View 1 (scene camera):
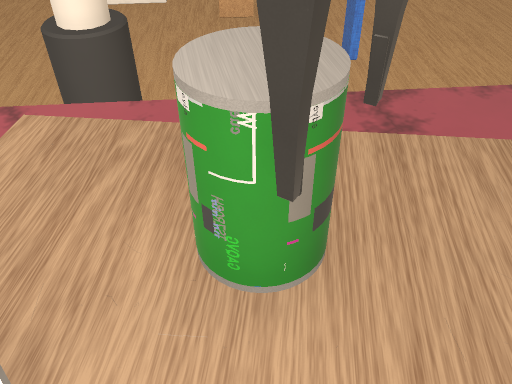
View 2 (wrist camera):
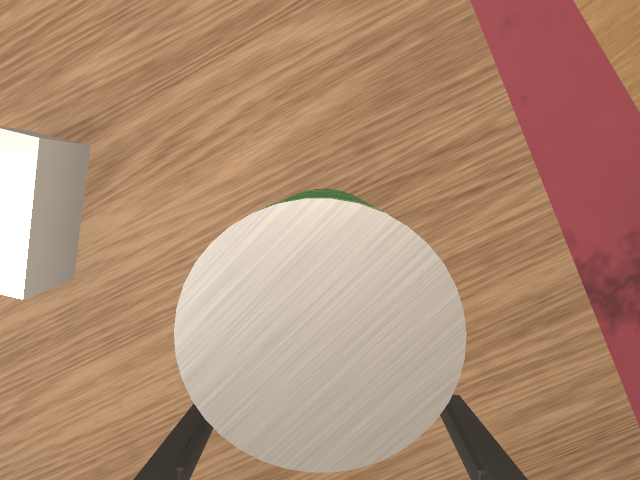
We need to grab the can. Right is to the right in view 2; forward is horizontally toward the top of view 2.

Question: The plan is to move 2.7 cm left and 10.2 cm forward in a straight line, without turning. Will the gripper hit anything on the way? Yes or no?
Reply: Yes
